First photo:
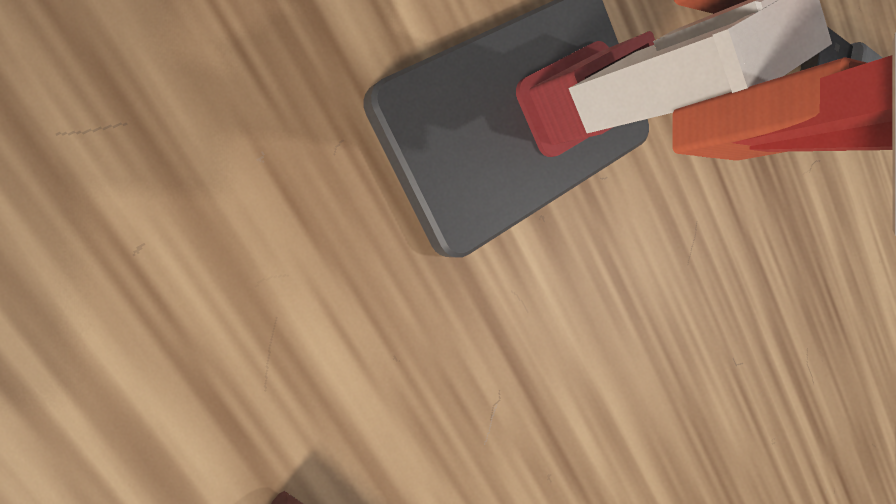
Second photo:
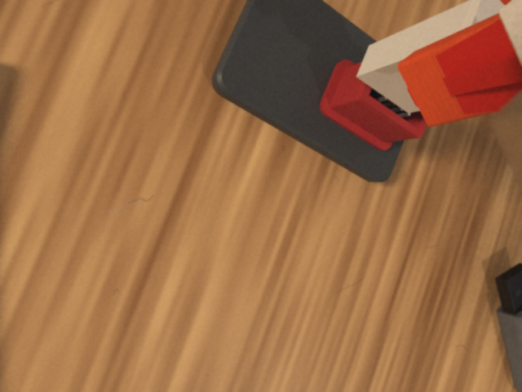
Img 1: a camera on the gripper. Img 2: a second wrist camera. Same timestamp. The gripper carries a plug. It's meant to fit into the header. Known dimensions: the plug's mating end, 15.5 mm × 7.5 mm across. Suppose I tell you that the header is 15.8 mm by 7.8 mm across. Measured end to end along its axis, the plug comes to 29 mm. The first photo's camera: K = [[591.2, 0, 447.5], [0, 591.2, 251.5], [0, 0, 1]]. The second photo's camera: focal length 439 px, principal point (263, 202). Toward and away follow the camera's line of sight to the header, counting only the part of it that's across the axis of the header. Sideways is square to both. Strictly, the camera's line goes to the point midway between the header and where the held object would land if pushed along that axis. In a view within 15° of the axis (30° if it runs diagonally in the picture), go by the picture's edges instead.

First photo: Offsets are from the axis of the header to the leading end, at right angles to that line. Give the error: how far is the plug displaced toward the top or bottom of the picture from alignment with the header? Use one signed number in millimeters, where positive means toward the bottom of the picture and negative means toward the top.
+0.9 mm
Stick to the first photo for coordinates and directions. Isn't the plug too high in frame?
No
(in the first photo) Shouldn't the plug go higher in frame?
Yes
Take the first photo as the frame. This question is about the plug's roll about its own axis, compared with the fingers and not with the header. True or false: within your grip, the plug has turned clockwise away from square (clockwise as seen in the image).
False
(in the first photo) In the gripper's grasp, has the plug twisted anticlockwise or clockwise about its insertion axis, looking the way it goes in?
Anticlockwise
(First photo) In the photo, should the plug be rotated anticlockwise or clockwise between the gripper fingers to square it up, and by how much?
It should be rotated 31° clockwise between the fingers.
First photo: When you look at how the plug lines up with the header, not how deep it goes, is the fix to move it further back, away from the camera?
Yes
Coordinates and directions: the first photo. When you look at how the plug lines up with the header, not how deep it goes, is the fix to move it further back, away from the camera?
Yes
